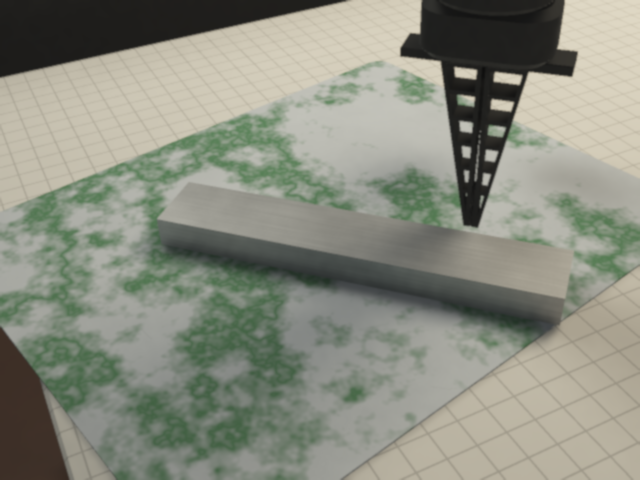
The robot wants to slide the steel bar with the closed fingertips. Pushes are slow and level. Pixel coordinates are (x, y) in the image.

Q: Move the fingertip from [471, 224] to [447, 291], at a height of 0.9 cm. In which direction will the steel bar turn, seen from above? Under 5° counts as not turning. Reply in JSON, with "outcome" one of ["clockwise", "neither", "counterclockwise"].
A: {"outcome": "clockwise"}
